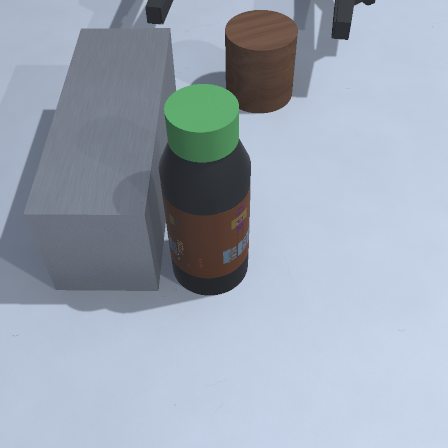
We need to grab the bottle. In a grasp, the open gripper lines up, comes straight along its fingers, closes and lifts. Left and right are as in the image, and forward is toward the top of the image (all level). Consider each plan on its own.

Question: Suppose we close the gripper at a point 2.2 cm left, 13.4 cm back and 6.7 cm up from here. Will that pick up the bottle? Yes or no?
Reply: No

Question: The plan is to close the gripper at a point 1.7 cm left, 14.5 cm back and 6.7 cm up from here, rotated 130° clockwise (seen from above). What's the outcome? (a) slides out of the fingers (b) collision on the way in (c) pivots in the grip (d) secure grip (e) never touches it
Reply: e
